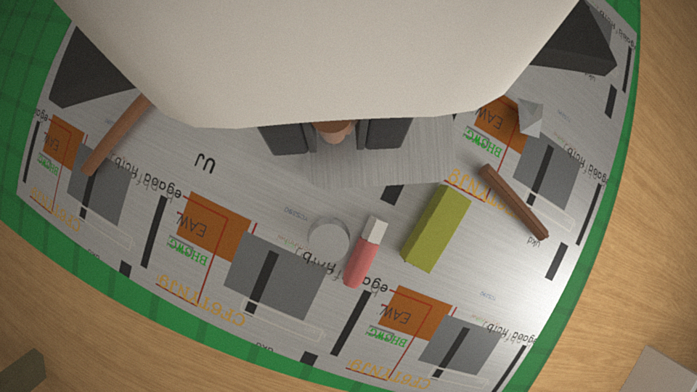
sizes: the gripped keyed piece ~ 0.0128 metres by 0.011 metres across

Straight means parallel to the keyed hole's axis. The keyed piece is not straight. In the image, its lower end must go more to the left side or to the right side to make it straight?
left
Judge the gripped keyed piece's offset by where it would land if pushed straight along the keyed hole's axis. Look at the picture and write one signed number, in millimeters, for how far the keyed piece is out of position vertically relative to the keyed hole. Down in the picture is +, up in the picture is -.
+1.3 mm
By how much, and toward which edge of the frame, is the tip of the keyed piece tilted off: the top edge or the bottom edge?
2° toward the top edge
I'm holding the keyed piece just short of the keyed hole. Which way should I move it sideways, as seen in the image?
Left.
